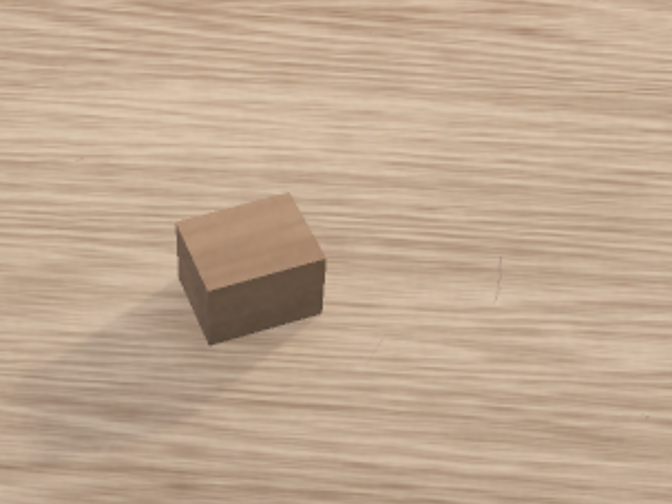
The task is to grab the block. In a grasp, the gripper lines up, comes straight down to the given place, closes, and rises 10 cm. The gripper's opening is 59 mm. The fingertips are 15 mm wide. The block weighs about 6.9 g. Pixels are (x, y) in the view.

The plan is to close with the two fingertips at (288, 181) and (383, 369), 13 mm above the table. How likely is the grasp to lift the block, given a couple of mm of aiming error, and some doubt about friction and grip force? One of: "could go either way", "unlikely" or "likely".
could go either way
